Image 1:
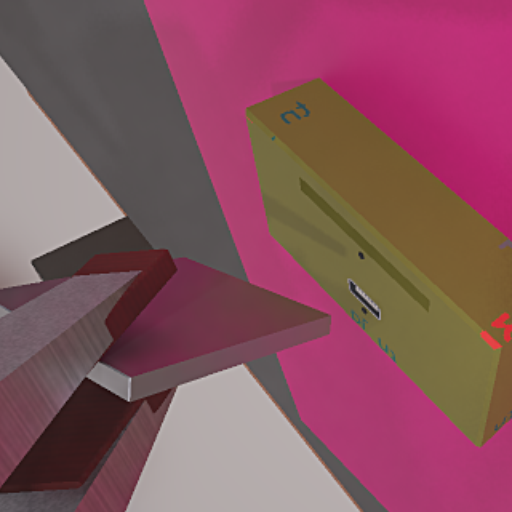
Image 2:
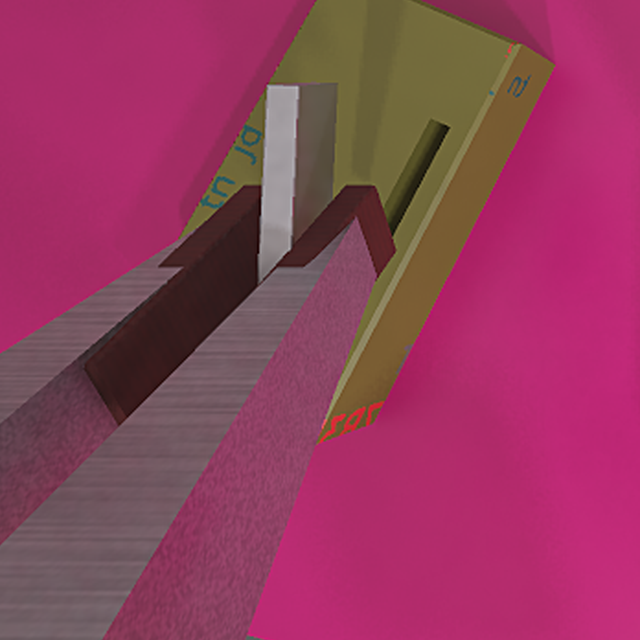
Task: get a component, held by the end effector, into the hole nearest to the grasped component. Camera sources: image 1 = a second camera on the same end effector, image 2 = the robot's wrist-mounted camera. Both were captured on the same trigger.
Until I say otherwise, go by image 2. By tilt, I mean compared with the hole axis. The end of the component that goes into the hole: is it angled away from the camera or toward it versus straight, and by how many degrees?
Away from the camera, 28°

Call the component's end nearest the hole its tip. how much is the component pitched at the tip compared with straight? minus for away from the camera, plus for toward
-28°

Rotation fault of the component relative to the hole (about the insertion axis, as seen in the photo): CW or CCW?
CCW

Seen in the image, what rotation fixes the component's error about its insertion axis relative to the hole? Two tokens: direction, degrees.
clockwise 23

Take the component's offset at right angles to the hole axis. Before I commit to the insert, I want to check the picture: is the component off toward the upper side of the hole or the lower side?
It's off toward the upper side in the picture.

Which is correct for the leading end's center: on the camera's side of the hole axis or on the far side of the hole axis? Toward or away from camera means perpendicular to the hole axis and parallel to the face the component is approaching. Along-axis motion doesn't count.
Camera's side

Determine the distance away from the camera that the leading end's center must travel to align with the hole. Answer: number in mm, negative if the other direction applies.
2

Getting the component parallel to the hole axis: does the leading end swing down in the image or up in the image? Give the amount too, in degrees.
10 deg down

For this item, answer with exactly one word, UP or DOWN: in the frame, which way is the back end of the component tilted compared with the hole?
DOWN
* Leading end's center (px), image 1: (252, 292)
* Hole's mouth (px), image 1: (361, 241)
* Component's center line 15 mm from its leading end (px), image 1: (186, 308)
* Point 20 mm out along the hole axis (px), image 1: (286, 287)
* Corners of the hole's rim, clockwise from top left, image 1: (299, 176), (429, 300), (428, 313), (301, 190)
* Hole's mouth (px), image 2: (386, 224)
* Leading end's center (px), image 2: (319, 210)
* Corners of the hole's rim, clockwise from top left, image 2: (430, 118), (450, 127), (339, 337), (319, 327)
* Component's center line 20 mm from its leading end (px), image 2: (300, 228)
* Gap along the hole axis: 26 mm
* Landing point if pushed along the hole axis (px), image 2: (396, 215)
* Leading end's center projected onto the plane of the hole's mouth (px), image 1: (354, 232)

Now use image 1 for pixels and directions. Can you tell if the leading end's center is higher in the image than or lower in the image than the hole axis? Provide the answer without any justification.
Higher

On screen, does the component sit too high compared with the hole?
Yes
